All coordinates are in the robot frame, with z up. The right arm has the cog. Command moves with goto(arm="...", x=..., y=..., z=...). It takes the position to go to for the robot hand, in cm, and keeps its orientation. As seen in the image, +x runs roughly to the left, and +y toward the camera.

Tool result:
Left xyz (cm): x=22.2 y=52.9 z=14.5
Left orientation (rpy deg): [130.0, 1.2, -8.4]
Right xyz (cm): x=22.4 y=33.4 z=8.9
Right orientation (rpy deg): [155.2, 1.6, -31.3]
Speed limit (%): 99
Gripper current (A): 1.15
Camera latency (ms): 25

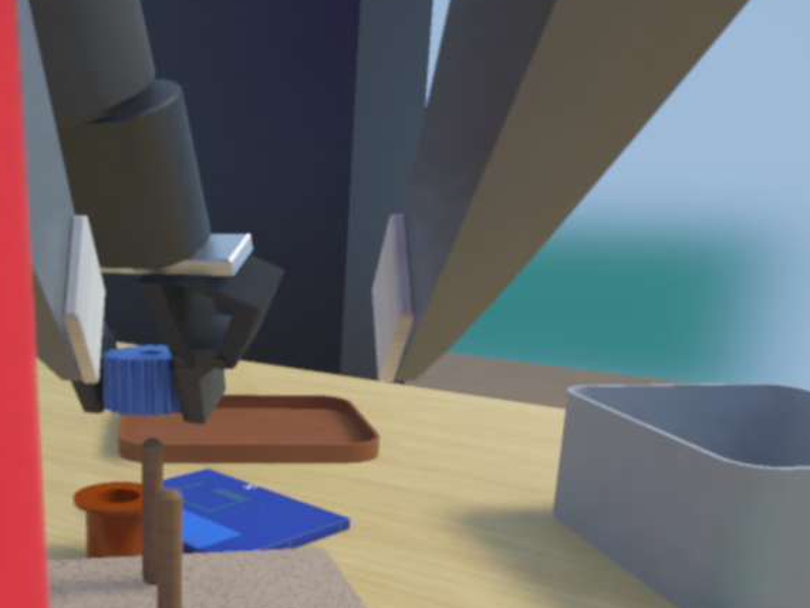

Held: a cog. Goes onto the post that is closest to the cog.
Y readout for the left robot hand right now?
52.9
